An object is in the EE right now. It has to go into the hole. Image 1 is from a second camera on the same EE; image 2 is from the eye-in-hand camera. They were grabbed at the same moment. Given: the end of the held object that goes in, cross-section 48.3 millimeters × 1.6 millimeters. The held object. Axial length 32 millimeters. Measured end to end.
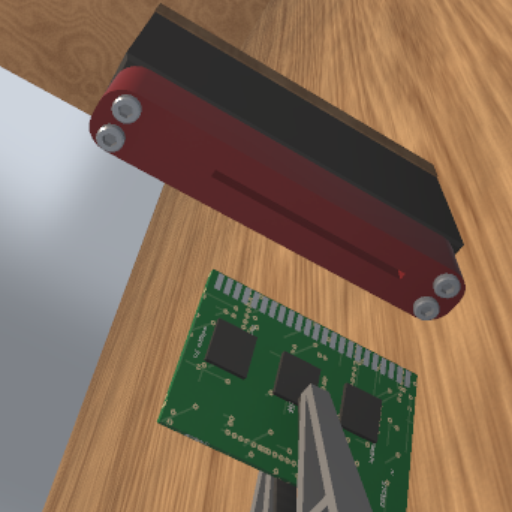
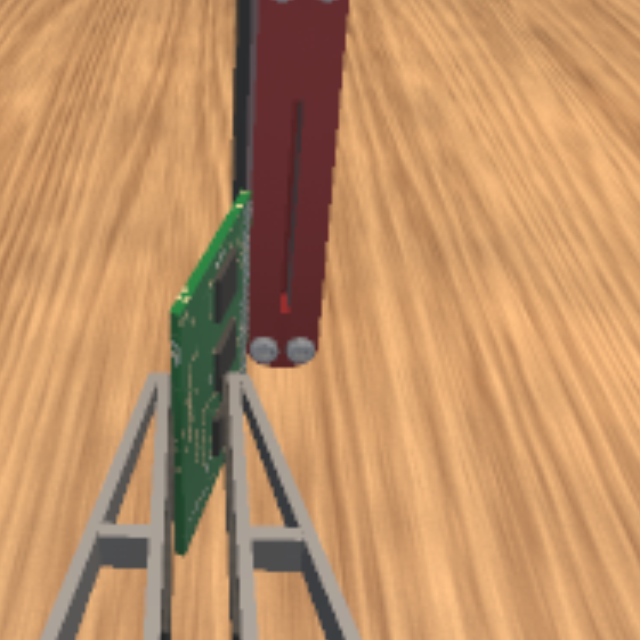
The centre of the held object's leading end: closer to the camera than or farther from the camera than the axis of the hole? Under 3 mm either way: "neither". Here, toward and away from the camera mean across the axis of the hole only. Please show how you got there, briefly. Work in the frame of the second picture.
The second picture: leading end at (244, 307), hole at (291, 214)
The first picture: leading end at (316, 324), hole at (311, 226)
Let g be the gap along the axis, d the offset away from the second picture's camera, and s the offset to the right in the second picture
s ≈ -10.5 mm
In the second picture it looks 14.5 mm out along the axis: 0.58 g + 0.81 d + 0.05 s = 14.5
In the first picture it looks 0.2 mm across the axis (right is positive): 0.89 d + 0.45 s = 0.2
Solving: g = 18.2 mm, d = 5.5 mm
Answer: farther
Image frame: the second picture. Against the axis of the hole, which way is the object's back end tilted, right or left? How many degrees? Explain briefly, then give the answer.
Leading end at (244, 307)
30 mm back along its center line: (181, 437)
If it were straight, that would be at (255, 451)
The difference has a component of 72.7 px left
At about 7.02 px/mm, that's 72.7 / 7.02 = 10.4 mm
Its back end leans asin(10.4 / 30) = 20° that way, so its leading end points right
Answer: 20 deg left
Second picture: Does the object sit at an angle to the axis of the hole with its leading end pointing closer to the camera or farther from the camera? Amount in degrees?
4 deg farther
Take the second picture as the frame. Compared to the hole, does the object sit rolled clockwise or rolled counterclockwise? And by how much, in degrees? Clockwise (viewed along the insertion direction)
0 deg
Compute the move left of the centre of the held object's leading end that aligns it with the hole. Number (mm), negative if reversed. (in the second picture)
-10.5
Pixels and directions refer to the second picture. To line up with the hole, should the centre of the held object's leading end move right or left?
right
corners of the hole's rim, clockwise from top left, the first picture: (216, 170), (404, 273), (399, 279), (211, 176)
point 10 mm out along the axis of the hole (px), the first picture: (312, 252)
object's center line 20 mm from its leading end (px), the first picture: (297, 417)
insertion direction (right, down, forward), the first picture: [0.04, -0.45, 0.89]
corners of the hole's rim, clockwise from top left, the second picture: (292, 101), (303, 101), (289, 312), (280, 312)
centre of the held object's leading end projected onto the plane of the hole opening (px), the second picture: (239, 244)
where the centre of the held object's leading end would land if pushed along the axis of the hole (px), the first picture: (314, 272)
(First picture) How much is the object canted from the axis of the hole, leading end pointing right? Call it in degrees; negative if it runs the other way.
+12
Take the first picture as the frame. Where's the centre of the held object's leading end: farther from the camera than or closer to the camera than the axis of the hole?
farther
